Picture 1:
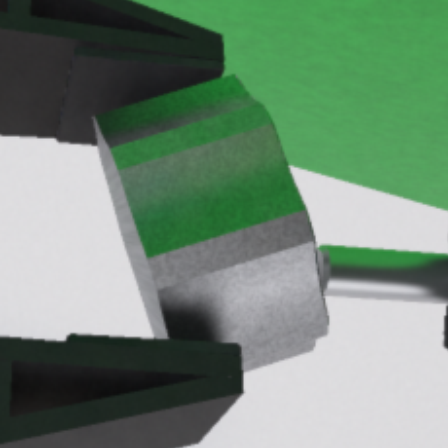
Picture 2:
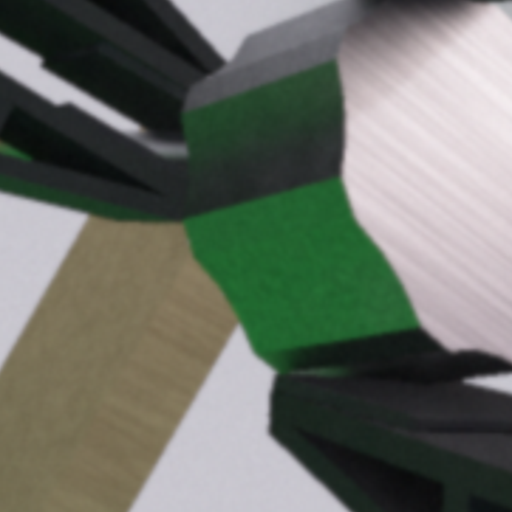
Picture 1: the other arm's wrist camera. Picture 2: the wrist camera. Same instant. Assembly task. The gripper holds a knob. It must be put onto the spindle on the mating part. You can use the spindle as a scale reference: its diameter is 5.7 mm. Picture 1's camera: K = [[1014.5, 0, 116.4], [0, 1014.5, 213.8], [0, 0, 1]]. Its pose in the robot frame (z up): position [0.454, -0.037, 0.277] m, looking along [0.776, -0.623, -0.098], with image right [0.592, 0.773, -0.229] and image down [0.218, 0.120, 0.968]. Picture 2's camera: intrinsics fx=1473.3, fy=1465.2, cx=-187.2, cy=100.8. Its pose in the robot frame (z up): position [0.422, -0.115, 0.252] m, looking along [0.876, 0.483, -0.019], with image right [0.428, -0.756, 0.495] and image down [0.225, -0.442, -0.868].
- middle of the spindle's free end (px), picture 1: (316, 269)
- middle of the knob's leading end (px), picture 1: (273, 212)
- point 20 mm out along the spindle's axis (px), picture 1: (137, 256)
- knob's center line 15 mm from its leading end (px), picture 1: (138, 254)
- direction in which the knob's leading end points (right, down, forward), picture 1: [0.95, -0.29, 0.05]
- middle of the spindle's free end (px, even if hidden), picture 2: (323, 168)
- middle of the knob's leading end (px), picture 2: (308, 209)
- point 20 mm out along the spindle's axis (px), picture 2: (490, 179)
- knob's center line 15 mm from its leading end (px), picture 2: (470, 167)
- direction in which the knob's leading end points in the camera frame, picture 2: [-0.52, 0.27, 0.81]
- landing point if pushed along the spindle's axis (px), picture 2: (263, 204)
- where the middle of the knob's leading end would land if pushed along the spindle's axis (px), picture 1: (331, 216)
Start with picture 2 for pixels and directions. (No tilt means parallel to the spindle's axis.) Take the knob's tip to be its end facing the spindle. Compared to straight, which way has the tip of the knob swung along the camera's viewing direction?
Toward the camera
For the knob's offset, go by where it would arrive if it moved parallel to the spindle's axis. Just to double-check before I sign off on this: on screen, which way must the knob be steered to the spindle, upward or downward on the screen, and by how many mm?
Upward, 3.6 mm
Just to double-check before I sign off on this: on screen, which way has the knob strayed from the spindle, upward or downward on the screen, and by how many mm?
Downward, 3.6 mm
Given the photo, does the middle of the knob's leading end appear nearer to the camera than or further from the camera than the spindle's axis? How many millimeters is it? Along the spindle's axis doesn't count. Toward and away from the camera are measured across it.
nearer, 5.8 mm
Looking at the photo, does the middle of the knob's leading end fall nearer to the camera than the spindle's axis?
yes
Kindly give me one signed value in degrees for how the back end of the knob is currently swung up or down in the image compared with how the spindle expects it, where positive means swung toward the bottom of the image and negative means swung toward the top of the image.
-17°
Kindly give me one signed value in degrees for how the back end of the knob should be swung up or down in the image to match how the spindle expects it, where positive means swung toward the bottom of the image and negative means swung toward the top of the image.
+17°
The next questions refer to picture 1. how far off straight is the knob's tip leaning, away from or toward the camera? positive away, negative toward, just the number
-5°
